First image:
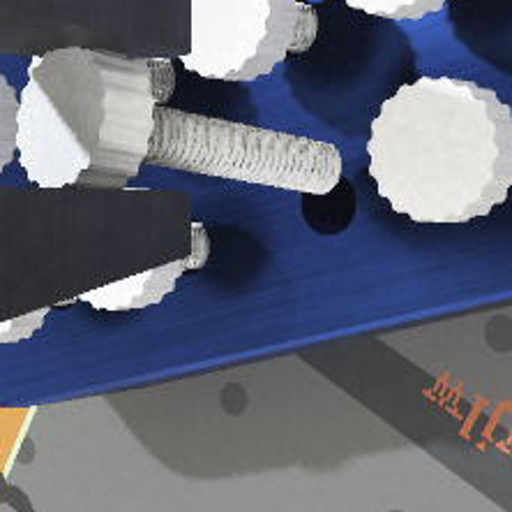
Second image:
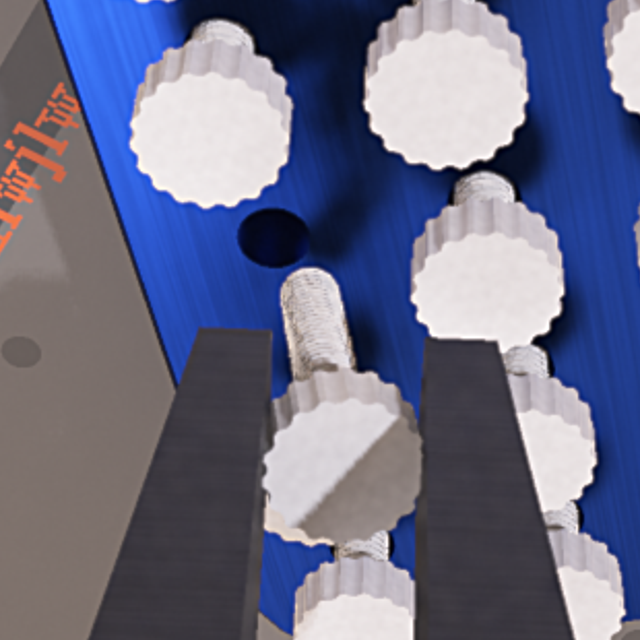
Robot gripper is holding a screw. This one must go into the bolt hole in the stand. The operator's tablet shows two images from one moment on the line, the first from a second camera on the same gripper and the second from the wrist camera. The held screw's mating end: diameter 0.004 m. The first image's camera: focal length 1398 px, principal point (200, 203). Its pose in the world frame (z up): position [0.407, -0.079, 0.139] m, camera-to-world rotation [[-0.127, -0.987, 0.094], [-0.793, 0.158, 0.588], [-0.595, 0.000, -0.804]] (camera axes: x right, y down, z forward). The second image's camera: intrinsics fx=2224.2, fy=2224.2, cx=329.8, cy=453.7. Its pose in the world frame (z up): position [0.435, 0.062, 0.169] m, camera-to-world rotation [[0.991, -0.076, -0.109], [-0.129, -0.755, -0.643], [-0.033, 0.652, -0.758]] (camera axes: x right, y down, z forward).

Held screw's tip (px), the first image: (323, 168)
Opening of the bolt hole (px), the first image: (328, 203)
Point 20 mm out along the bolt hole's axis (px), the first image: (171, 203)
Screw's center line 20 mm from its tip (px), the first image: (115, 127)
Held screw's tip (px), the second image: (309, 293)
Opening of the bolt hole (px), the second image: (273, 238)
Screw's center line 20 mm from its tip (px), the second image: (337, 435)
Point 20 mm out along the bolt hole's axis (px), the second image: (256, 427)
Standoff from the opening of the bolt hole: 3.6 mm
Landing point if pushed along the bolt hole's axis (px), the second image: (311, 261)
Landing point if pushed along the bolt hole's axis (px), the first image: (348, 169)
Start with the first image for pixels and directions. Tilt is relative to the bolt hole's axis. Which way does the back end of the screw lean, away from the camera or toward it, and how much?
Away from the camera, 12 degrees.
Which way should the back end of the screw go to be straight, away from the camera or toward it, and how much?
Toward the camera, 12 degrees.
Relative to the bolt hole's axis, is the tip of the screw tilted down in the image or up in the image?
Down
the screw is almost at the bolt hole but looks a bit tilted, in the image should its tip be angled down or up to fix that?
its tip should be angled up.
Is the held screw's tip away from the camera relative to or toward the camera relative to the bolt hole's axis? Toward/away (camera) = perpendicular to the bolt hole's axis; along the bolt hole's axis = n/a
Toward
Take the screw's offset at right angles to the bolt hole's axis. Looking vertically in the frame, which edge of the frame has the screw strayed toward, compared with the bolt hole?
The top edge
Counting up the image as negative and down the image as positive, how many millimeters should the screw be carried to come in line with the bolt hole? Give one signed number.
+2.6 mm
